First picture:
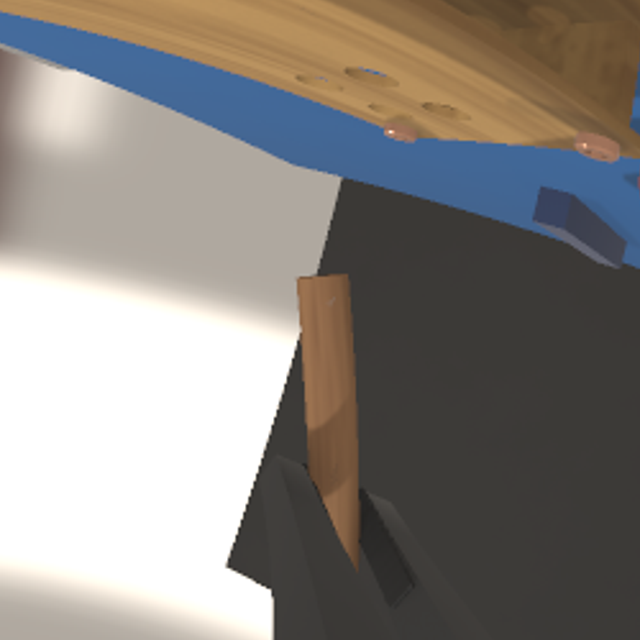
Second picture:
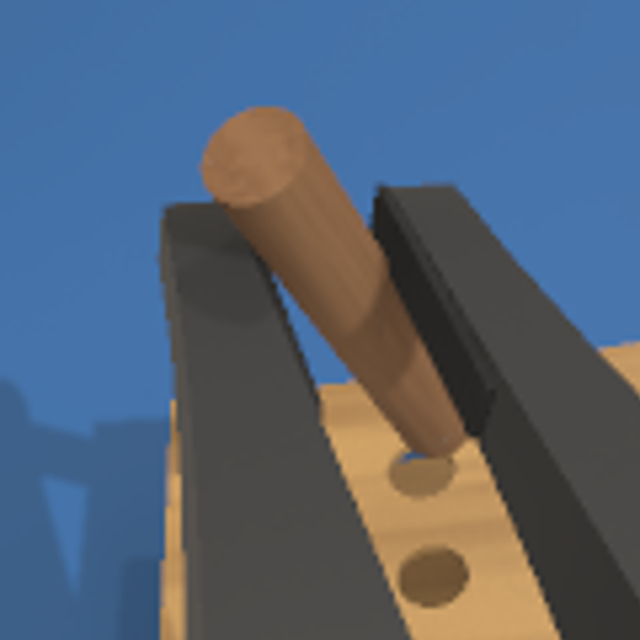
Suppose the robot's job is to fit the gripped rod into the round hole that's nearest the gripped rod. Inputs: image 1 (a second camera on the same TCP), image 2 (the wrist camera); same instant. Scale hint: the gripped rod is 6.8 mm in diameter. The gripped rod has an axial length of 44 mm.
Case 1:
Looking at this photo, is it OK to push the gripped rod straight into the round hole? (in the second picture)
No. Tilt the gripped rod's tail end 14° to the right and 15° further from the camera, pivoting on its tip. Then guide it straight in.
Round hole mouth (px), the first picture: (371, 77)
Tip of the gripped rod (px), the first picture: (322, 275)
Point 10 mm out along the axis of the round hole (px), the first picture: (354, 151)
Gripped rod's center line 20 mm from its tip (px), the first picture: (332, 427)
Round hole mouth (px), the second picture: (432, 576)
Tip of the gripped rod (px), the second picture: (438, 420)
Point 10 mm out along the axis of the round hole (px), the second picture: (435, 524)
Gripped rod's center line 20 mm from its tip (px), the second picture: (372, 325)
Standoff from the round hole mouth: 26.5 mm
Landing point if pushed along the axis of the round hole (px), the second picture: (432, 575)
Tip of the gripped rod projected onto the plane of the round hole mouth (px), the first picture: (371, 77)
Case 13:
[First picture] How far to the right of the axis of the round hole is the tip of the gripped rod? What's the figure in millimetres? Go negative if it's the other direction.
0.0
